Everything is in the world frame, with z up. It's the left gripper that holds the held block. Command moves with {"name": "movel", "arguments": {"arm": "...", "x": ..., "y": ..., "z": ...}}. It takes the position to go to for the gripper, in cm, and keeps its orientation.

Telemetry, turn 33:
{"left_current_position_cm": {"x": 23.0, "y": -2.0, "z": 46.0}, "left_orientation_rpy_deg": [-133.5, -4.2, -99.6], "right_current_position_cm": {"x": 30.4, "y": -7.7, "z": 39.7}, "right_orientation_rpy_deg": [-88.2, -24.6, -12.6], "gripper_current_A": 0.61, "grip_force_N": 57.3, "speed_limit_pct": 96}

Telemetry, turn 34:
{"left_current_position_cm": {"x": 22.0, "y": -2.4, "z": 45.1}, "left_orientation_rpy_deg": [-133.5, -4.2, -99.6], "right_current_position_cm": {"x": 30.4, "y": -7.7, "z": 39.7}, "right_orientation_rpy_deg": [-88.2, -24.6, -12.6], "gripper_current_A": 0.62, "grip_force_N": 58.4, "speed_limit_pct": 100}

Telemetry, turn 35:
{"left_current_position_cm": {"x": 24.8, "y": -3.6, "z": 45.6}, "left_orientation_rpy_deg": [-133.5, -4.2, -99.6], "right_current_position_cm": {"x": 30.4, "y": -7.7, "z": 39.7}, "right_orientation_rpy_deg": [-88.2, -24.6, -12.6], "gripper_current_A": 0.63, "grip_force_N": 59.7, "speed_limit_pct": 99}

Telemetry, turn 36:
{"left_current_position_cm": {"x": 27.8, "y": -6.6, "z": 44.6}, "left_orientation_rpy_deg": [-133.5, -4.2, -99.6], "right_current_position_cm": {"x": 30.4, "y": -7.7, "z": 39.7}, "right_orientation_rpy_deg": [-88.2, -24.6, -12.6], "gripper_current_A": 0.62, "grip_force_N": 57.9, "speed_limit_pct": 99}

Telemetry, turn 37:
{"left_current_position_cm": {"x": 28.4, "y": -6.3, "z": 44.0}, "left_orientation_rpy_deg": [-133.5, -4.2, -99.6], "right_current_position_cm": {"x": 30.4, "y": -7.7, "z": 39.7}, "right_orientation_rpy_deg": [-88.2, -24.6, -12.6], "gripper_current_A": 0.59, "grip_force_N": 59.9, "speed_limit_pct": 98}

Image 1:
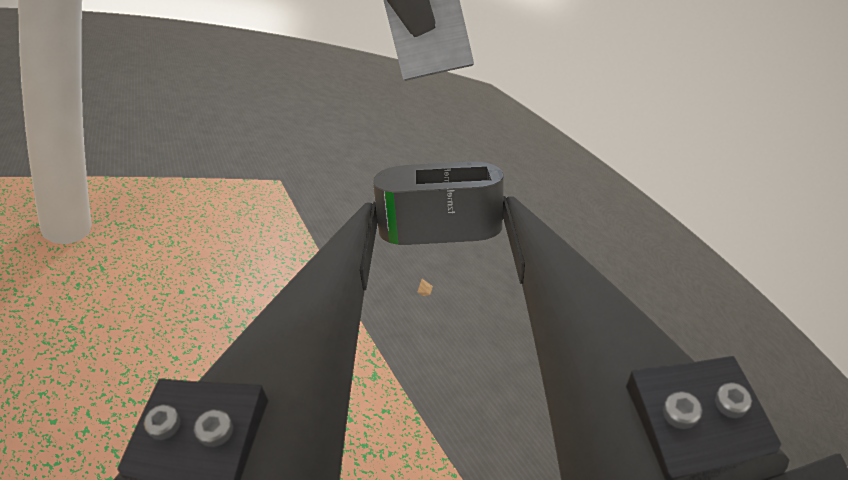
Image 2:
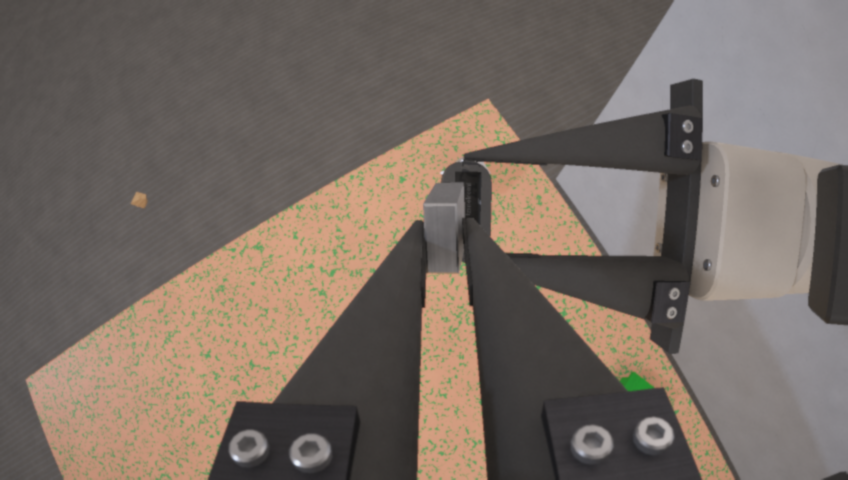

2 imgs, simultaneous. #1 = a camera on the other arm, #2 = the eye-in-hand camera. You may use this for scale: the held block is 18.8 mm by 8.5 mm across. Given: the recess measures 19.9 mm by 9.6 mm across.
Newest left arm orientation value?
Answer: [-133.5, -4.2, -99.6]
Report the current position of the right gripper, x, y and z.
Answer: {"x": 30.4, "y": -7.7, "z": 39.7}
